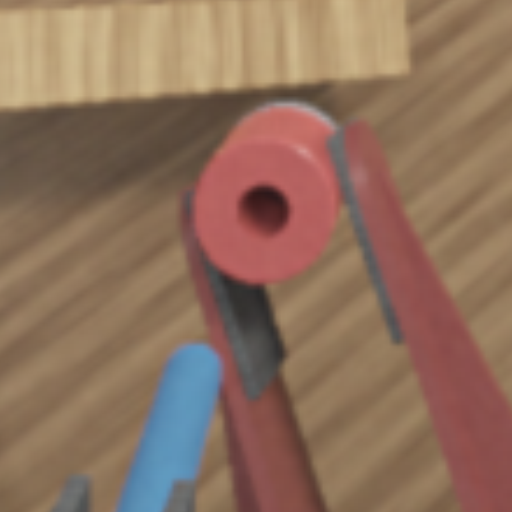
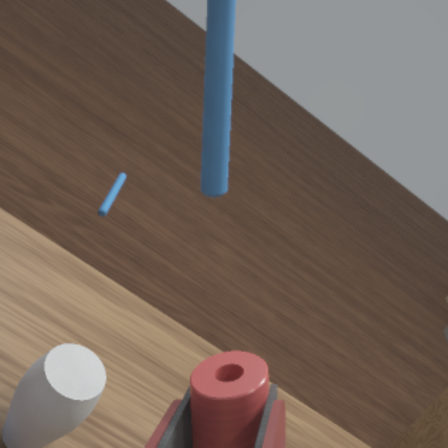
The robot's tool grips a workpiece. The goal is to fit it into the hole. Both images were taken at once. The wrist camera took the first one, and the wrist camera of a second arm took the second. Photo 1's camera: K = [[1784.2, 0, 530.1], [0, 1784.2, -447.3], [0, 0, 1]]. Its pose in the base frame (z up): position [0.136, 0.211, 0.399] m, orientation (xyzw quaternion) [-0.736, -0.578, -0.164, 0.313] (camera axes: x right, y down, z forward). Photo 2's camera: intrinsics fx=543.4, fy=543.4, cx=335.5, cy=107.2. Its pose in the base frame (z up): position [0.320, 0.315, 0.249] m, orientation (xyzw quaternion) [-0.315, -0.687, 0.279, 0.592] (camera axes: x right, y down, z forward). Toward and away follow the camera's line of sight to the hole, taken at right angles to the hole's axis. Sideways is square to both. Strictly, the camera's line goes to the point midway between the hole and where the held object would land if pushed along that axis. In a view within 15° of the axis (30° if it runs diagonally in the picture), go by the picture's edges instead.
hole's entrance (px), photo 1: [263, 211]
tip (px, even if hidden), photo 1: [194, 369]
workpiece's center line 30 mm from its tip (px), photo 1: [161, 478]
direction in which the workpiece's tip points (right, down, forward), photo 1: [-0.08, 0.09, 0.99]
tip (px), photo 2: [213, 194]
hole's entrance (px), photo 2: [229, 372]
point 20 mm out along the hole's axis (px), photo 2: [226, 303]
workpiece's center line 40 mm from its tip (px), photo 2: [220, 34]
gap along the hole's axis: 51 mm
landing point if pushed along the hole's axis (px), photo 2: [220, 380]
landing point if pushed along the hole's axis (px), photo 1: [261, 238]

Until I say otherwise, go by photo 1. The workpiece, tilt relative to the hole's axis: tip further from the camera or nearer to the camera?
further

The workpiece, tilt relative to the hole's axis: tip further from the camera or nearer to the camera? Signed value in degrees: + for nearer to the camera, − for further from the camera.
-2.8

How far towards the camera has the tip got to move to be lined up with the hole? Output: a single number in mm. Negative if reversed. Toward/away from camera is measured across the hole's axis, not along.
3

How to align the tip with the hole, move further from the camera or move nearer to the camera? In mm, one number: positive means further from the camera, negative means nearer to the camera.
-3

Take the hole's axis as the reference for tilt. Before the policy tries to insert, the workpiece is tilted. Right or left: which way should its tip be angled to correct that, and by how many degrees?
Right, 3.9 degrees

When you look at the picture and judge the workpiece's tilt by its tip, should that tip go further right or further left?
The tip should go further right.

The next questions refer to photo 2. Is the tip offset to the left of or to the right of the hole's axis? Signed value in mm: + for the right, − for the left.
-2

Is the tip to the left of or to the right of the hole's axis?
left

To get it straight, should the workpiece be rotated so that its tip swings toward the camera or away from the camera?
Toward the camera

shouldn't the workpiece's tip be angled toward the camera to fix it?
yes
